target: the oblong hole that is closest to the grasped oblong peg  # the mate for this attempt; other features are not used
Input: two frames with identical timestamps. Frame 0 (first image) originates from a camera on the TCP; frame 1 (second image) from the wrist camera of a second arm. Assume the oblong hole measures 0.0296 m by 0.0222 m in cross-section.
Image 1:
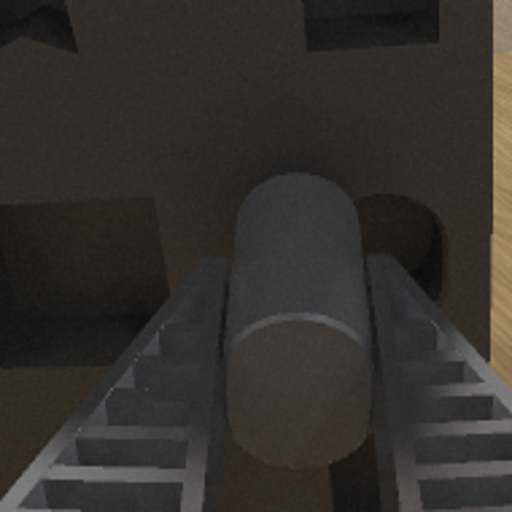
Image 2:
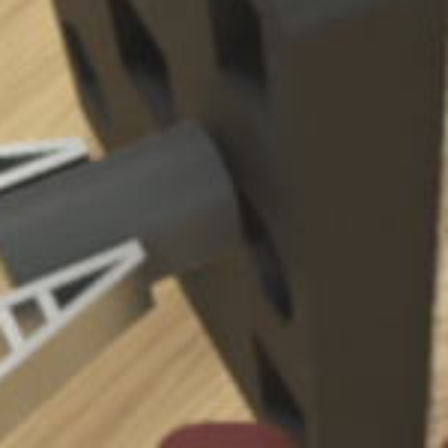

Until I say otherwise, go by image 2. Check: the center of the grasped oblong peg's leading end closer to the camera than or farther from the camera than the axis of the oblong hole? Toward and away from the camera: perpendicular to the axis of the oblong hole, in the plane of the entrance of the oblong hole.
Farther
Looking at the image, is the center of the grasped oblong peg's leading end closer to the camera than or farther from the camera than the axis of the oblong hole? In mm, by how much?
2.7 mm farther
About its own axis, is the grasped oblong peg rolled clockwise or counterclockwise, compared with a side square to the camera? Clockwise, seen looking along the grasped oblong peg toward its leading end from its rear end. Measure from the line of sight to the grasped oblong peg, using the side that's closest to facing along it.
Counterclockwise
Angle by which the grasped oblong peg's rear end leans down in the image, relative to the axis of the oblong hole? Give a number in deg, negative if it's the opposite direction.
-1
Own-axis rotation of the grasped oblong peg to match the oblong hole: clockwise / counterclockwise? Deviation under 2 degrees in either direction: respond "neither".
Counterclockwise
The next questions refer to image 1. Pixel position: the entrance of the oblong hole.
(384, 269)
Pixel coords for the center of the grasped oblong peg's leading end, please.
(298, 243)
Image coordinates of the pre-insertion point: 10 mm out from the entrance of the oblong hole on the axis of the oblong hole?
(388, 299)
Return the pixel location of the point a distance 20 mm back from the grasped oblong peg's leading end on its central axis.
(298, 306)
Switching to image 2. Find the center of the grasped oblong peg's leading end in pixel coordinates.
(219, 184)
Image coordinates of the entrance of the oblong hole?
(263, 261)
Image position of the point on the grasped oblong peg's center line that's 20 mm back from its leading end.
(123, 223)
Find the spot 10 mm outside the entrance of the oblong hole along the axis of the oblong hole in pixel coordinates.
(216, 282)
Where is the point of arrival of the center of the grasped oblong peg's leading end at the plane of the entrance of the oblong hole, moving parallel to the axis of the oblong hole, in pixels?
(226, 181)
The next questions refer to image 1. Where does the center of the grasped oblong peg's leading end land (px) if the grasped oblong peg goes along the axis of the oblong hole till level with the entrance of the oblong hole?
(297, 239)
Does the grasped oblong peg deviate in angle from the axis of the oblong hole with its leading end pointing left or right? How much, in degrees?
0 degrees
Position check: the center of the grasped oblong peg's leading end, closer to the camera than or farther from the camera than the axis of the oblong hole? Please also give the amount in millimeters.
7.9 mm closer
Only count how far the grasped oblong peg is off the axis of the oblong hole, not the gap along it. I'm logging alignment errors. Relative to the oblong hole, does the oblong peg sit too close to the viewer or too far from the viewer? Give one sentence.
It sits too close to the viewer.
